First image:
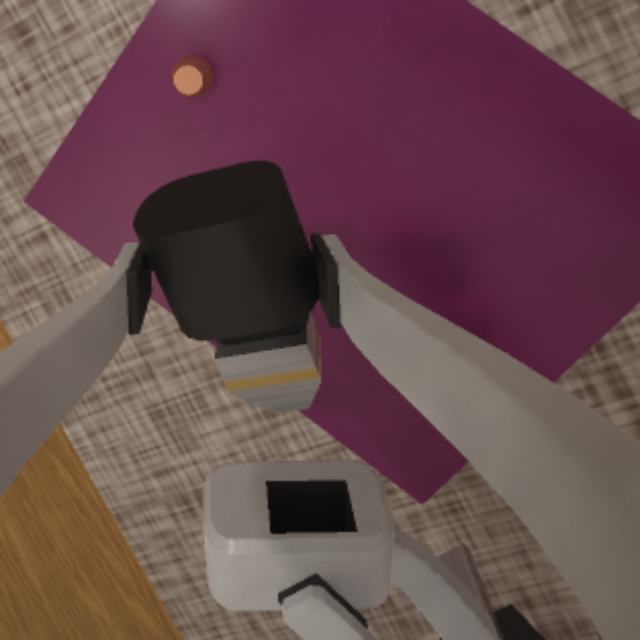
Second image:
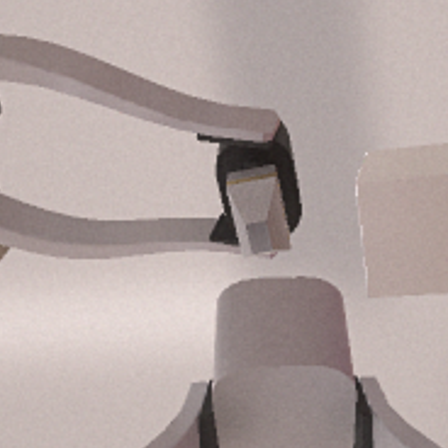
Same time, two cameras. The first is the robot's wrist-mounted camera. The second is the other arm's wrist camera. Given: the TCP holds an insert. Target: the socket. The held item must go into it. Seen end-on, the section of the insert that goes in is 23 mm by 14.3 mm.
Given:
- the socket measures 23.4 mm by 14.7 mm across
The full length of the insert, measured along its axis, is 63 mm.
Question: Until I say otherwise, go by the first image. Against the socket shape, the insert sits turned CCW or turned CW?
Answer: CW

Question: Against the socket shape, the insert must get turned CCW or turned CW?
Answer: CCW

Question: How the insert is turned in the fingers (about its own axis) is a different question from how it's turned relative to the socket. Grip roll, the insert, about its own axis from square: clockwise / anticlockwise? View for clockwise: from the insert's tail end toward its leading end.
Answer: Clockwise

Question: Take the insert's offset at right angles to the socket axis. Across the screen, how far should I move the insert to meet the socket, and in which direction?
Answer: 5 mm to the right

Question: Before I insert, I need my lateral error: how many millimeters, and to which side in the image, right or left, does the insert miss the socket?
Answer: 5 mm, left

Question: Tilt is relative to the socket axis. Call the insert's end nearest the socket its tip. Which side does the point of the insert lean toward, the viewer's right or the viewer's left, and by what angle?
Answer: The viewer's right, 17°

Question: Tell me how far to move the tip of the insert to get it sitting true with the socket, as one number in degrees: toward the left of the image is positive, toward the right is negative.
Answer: 17°

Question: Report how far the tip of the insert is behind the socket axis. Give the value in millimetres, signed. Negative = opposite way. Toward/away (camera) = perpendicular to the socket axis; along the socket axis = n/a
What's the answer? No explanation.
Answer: -3

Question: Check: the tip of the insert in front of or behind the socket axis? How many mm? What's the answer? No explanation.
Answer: In front, 3 mm
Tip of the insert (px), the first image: (291, 401)
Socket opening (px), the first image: (309, 505)
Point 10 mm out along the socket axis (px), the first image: (309, 478)
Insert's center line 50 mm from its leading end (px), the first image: (226, 244)
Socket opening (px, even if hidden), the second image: (271, 342)
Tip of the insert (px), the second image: (259, 237)
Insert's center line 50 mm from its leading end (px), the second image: (259, 174)
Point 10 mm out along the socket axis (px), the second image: (270, 308)
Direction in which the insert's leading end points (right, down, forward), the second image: [-0.02, 0.35, -0.94]
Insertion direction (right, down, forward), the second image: [-0.01, 0.61, -0.79]
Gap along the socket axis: 40 mm
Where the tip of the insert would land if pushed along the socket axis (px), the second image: (261, 356)
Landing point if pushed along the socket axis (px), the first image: (293, 514)

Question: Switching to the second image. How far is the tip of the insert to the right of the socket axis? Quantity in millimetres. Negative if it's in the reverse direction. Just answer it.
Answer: -2

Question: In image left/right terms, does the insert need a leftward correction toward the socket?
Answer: No
